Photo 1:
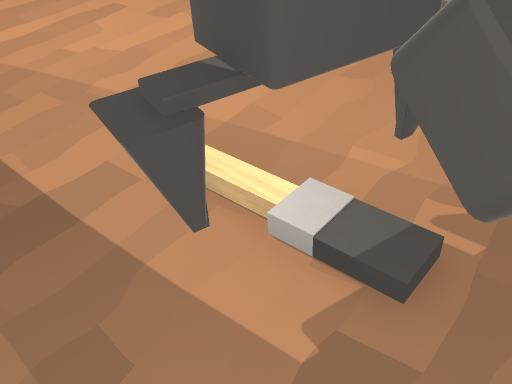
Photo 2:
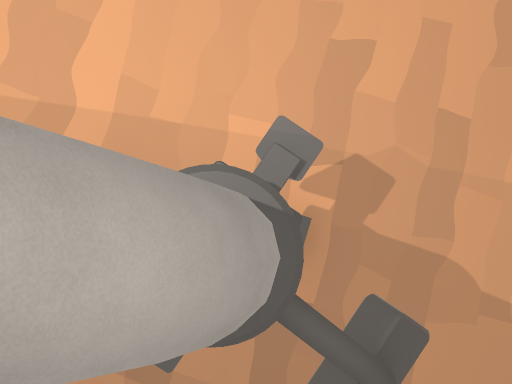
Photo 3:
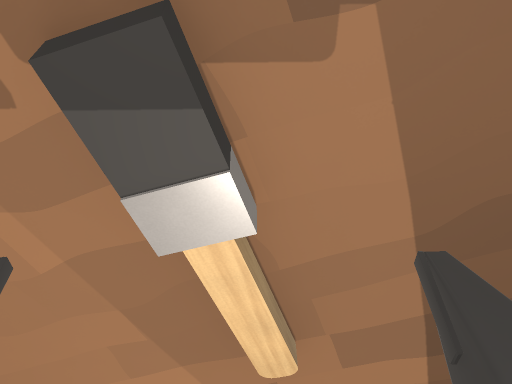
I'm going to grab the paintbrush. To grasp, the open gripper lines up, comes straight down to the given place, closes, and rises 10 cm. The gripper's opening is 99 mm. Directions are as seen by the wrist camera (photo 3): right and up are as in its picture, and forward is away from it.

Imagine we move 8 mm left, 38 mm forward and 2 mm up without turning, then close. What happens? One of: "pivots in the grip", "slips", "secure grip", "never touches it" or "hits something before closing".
secure grip

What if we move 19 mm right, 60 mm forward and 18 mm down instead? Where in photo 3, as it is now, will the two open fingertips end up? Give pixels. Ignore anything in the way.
(149, 283) and (410, 280)
